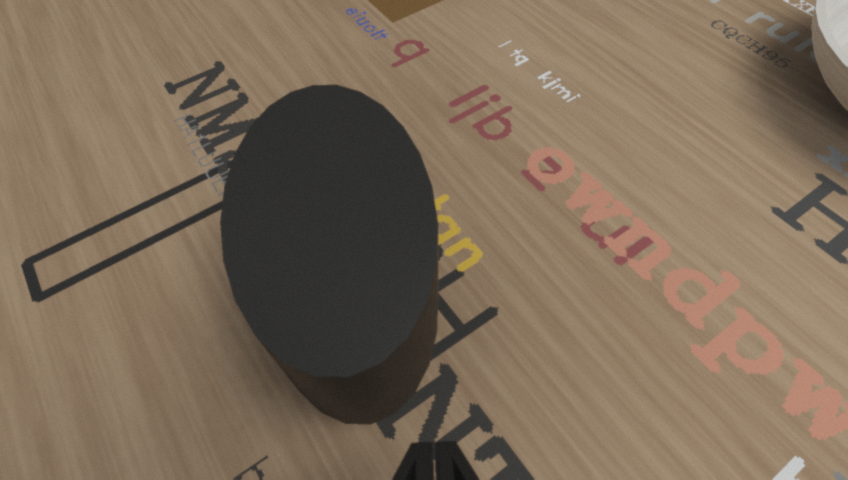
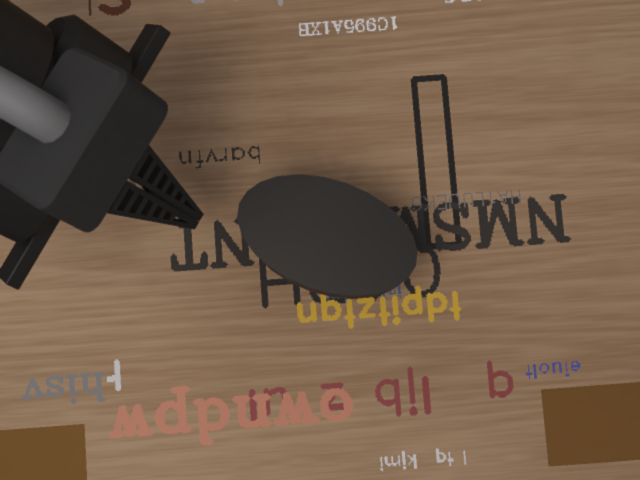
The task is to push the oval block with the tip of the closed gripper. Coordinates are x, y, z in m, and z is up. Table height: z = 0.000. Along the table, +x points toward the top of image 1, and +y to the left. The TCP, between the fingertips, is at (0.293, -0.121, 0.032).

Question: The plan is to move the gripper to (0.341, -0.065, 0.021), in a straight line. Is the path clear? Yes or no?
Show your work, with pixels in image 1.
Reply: Path of the gripper's tip: (434, 462) to (204, 263)
Height above the table: 0.032 m to 0.021 m
After 0.018 m, a finger hits the oval block at (352, 383).
Answer: No
